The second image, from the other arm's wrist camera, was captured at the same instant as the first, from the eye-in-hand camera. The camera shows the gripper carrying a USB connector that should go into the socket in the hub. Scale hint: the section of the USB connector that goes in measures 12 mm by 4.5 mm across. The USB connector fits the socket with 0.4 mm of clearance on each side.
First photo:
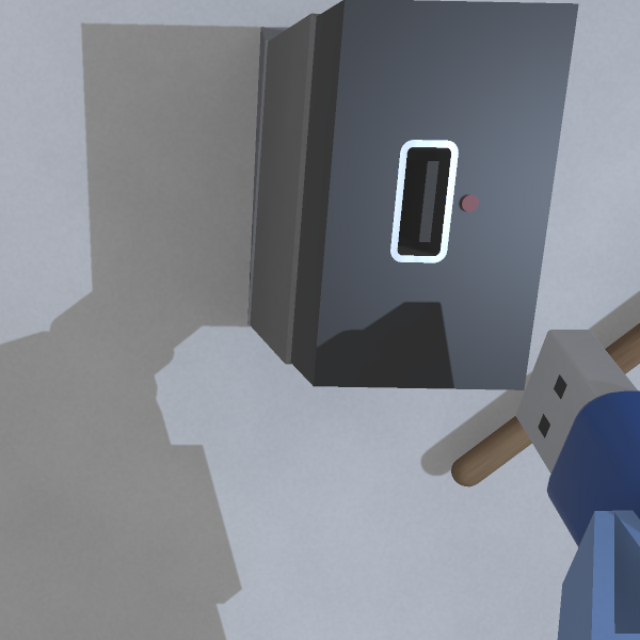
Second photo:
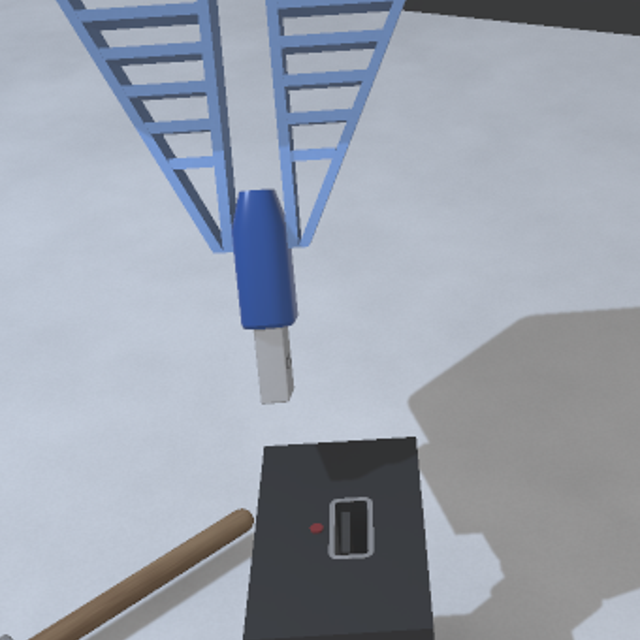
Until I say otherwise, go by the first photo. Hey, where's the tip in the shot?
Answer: (550, 373)

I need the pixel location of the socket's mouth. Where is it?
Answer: (423, 202)

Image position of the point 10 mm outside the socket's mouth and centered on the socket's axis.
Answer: (457, 207)

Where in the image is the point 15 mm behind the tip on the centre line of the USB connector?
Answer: (616, 468)

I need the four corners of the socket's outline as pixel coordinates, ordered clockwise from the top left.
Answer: (407, 146), (451, 147), (439, 256), (396, 255)

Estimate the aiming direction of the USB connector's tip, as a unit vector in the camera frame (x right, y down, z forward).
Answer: [-0.01, -0.61, 0.79]

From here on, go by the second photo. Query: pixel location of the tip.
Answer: (278, 396)

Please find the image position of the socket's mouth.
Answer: (351, 527)

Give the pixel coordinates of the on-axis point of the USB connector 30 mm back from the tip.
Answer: (259, 211)

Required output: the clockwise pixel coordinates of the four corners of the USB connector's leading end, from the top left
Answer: (267, 391), (294, 389), (289, 402), (261, 404)

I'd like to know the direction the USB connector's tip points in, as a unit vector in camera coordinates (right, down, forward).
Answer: [0.08, 0.98, 0.16]

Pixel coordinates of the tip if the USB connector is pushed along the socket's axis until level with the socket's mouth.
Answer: (287, 463)

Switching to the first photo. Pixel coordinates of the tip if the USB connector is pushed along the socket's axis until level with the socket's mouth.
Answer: (495, 347)

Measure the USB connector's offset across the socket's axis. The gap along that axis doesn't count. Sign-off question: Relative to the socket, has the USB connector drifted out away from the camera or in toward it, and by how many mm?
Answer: Out away from the camera, 15 mm

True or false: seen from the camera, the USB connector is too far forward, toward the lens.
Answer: False

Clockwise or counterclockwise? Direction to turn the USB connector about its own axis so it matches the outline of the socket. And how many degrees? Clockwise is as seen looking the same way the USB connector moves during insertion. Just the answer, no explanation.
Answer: Clockwise, 1°

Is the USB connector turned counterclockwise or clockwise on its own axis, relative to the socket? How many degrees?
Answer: Counterclockwise, 1°

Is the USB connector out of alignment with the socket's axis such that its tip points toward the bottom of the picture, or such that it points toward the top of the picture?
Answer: Up

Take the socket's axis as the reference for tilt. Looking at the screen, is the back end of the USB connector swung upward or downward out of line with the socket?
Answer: downward

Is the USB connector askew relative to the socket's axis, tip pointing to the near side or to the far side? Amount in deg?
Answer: Near side, 8°

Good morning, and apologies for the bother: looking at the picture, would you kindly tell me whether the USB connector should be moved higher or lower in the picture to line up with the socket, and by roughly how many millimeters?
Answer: Higher, by 14 mm

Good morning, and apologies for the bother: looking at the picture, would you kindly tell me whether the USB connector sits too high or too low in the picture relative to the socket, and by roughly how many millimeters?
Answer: Too low, by 14 mm
